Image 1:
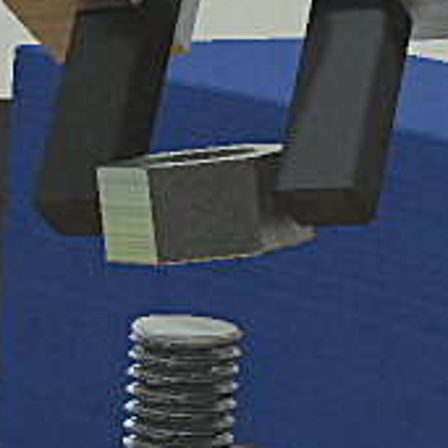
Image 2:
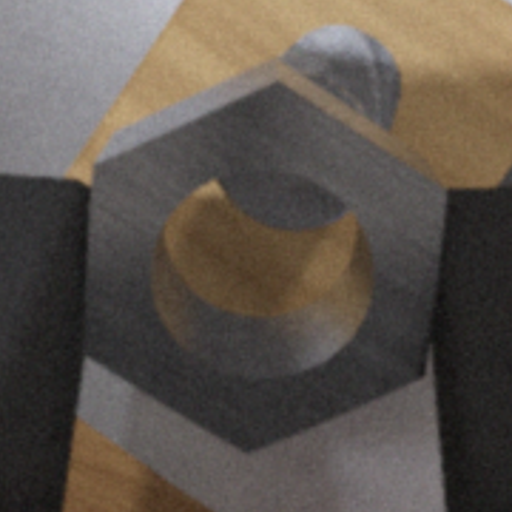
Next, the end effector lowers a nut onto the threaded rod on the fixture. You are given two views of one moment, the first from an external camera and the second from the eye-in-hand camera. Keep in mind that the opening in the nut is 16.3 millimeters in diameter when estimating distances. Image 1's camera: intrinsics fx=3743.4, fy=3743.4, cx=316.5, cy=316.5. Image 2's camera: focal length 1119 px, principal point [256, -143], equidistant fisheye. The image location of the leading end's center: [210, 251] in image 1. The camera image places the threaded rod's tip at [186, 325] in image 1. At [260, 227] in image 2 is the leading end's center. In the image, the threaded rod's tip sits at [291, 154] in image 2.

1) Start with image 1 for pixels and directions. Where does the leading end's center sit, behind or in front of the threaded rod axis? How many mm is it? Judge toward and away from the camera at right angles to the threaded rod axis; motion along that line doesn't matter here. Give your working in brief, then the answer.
Image 1: leading end at [210, 251], threaded rod at [186, 325]
Image 2: leading end at [260, 227], threaded rod at [291, 154]
Let g be the gap along the axis, d the offset away from image 1's camera, and s the offset to the right in image 1
s ≈ 2.7 mm
In image 1 it looks 10.7 mm out along the axis: 0.98 g + 0.19 d = 10.7
In image 2 it looks 1.5 mm across the axis (right is positive): 0.85 d - 0.52 s = 1.5
Solving: g = 10.3 mm, d = 3.4 mm
So: behind, 3.4 mm
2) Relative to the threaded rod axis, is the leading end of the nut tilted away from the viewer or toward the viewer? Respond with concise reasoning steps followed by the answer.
If it were straight, the nut would be seen about 80° from end-on
It's seen about 84° from end-on
Its tail end leans 84 - 80 = 4° away from the viewer, so its leading end points toward the viewer
So: toward
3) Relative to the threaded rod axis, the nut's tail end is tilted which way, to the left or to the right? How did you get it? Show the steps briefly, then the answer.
Leading end at [210, 251]
10 mm back along its center line: [203, 181]
If it were straight, that would be at [215, 181]
The difference has a component of 12.6 px to the left
At about 7.07 px/mm, that's 12.6 / 7.07 = 1.8 mm
Its tail end leans asin(1.8 / 10) = 10° that way, so its leading end points to the right
So: left
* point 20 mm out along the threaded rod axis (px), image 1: [196, 185]
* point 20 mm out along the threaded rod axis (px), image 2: [250, 212]
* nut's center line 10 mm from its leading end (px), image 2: [262, 262]
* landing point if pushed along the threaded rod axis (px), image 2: [280, 196]
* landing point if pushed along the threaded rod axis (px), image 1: [205, 322]
